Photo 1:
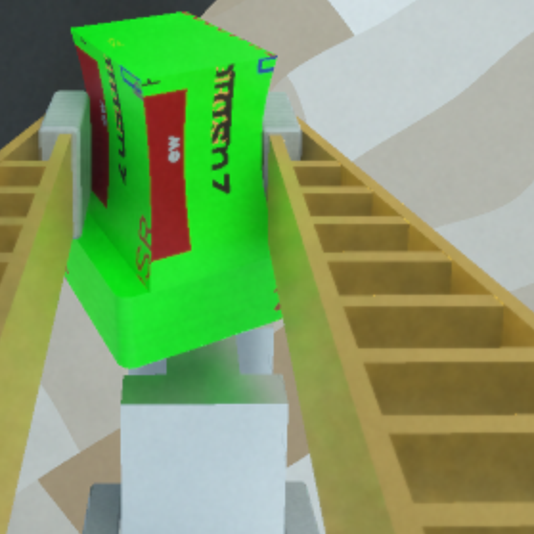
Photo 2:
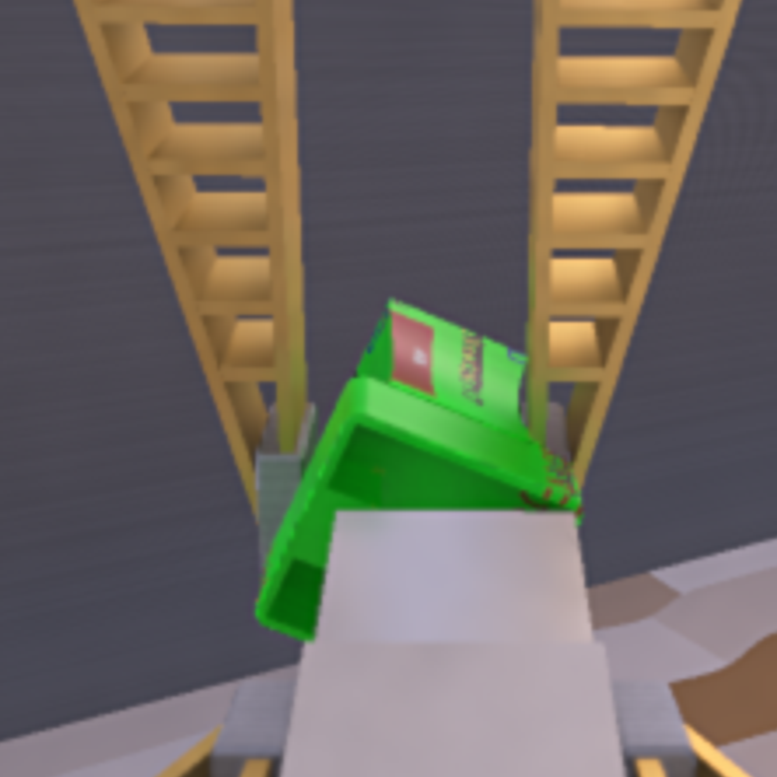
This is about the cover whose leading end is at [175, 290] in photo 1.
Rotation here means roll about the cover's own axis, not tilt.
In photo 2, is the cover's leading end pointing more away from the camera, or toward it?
Toward

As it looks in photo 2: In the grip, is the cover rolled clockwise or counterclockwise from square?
Clockwise
